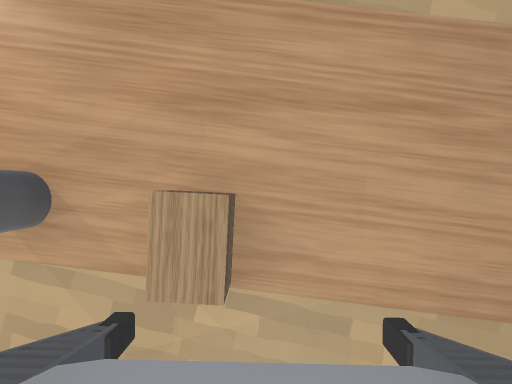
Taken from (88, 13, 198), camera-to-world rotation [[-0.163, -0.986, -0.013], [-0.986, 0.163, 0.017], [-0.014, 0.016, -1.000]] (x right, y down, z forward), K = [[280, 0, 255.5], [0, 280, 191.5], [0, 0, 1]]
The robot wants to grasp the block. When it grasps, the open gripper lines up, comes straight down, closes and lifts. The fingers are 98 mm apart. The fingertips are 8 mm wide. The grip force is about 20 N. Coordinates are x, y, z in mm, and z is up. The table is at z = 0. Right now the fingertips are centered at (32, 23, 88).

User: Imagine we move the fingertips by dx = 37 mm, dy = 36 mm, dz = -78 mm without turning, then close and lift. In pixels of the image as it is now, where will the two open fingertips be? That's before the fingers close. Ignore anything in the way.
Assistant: (125, 223) and (270, 225)

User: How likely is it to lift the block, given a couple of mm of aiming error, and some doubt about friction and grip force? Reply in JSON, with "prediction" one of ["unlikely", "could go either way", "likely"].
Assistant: {"prediction": "likely"}

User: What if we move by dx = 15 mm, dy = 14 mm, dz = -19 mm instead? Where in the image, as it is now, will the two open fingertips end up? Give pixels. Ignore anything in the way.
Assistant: (118, 279) and (328, 283)

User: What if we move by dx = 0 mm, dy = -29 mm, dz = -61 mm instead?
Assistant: (225, 269) and (384, 272)

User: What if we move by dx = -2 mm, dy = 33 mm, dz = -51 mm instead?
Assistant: (119, 295) and (288, 298)
